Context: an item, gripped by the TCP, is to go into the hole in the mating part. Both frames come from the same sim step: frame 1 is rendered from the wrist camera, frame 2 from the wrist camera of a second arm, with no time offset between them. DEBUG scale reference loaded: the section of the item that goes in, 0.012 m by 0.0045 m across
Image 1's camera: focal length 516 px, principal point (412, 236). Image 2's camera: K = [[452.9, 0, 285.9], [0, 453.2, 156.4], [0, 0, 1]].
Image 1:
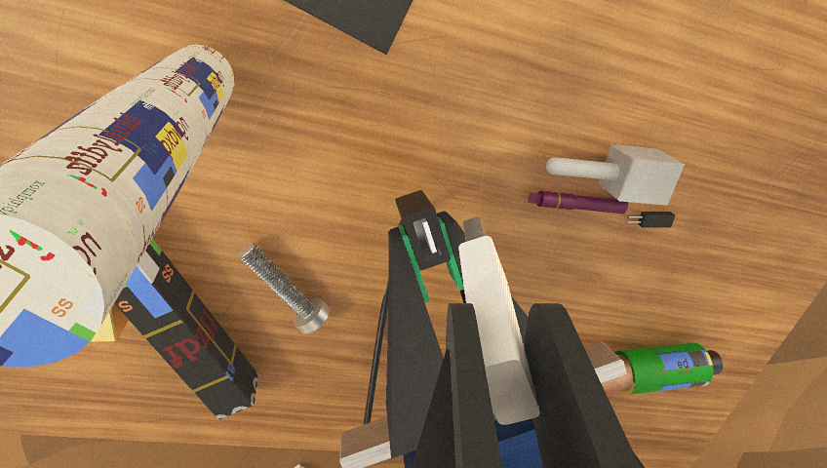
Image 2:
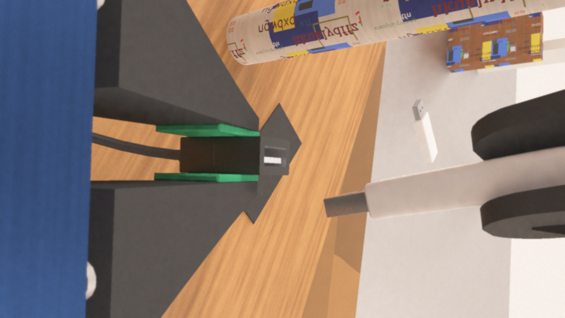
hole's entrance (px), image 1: (427, 239)
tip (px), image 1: (478, 237)
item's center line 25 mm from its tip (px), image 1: (490, 300)
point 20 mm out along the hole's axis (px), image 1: (439, 263)
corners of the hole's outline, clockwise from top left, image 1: (412, 222), (429, 216), (441, 255), (425, 261)
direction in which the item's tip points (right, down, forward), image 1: [0.00, -0.54, 0.84]
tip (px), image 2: (337, 204)
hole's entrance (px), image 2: (275, 156)
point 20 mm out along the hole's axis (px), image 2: (350, 157)
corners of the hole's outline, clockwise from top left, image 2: (264, 145), (286, 148), (285, 166), (264, 165)
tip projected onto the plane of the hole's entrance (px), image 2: (277, 201)
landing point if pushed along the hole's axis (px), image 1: (463, 220)
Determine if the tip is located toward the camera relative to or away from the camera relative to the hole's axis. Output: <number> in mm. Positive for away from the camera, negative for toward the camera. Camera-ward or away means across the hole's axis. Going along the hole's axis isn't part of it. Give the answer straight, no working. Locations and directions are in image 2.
+2.1
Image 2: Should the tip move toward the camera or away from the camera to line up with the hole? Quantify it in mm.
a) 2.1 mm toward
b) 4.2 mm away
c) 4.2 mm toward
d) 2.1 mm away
a
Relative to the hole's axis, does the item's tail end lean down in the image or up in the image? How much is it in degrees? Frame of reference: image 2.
11.2 degrees up
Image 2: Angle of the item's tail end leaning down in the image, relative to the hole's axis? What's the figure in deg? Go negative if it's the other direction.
-11.2
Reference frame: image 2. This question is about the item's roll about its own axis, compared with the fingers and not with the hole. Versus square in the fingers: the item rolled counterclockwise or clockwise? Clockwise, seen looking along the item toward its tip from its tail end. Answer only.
counterclockwise
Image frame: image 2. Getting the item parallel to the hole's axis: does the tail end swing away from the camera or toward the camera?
away
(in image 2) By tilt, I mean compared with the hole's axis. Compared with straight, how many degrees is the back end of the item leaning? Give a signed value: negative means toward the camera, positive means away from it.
-13.3°
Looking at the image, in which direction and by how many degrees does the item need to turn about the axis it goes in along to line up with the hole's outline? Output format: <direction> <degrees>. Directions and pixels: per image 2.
clockwise 4.5
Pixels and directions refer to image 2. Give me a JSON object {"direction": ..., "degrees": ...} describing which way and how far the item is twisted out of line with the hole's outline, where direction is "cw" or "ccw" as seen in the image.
{"direction": "ccw", "degrees": 4.5}
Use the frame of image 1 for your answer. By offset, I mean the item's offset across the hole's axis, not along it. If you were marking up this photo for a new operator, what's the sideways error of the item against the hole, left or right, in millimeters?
Right, 10.5 mm
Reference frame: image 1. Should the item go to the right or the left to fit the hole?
It should go to the left.
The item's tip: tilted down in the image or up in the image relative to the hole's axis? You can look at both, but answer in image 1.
up
